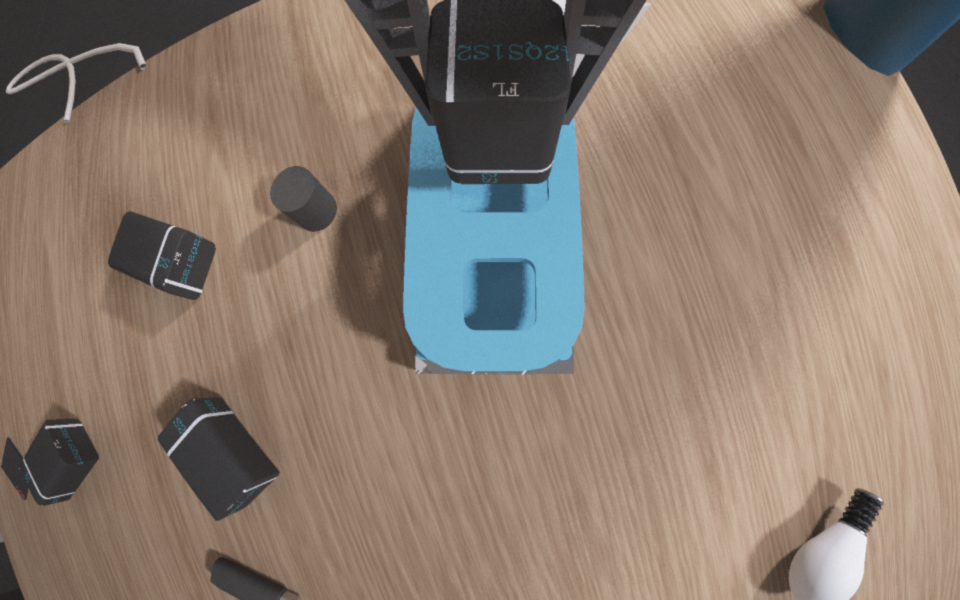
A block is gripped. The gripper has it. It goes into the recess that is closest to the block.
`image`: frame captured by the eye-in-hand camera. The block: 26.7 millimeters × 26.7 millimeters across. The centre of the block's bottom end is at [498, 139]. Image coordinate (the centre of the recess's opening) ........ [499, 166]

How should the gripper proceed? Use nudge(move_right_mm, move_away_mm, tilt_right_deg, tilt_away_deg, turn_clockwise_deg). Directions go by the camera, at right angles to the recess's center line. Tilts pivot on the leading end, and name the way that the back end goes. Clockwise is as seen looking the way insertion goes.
nudge(0.0, 0.3, 0, 0, 0)
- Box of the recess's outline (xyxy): [449, 124, 549, 212]
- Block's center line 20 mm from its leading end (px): [498, 98]
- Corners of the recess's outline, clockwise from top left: [451, 125], [545, 124], [549, 212], [449, 212]
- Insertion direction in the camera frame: [0.04, 0.15, 0.99]
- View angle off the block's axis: 28°
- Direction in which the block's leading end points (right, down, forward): [0.04, 0.15, 0.99]
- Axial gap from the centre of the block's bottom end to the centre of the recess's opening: 18 mm
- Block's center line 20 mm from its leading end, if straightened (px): [498, 99]
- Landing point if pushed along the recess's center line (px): [499, 167]
